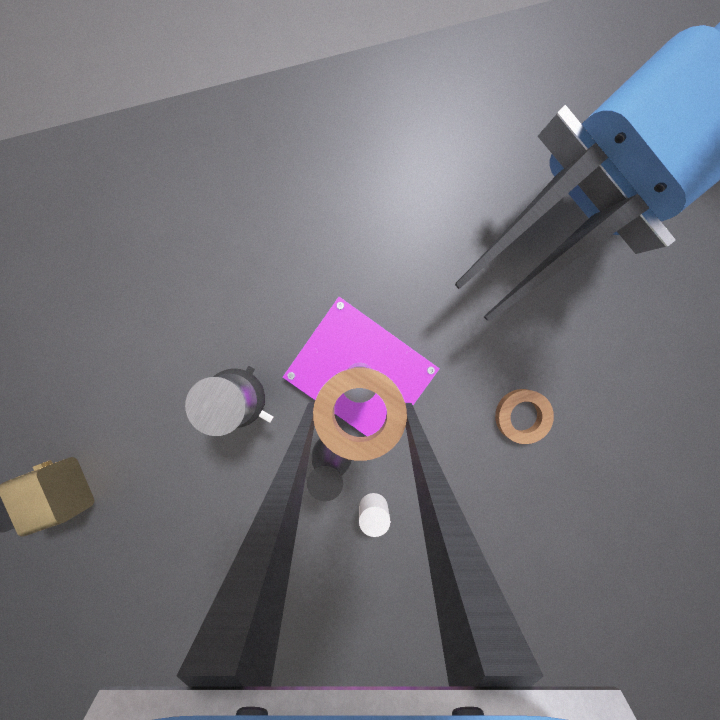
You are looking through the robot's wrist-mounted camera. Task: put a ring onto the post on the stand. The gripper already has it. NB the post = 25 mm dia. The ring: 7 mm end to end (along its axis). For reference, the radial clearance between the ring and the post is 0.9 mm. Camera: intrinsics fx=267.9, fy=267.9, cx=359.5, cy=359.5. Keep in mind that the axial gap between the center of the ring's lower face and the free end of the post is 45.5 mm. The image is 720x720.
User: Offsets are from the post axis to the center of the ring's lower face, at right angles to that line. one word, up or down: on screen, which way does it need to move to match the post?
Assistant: up
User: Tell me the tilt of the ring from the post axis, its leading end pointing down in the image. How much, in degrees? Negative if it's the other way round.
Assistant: -1
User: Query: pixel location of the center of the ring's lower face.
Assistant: (360, 411)
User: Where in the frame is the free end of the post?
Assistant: (359, 384)
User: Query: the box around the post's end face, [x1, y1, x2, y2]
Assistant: [341, 366, 378, 402]
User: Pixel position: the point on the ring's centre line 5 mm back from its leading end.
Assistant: (359, 414)
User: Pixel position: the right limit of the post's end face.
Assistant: (378, 384)
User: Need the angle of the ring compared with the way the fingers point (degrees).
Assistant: 25 degrees
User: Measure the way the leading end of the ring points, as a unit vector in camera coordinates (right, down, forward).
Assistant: [0.04, -0.07, 1.00]
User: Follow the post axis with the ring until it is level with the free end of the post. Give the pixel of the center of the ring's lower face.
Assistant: (360, 395)
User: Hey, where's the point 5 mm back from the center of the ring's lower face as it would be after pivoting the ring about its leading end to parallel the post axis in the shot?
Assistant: (360, 414)
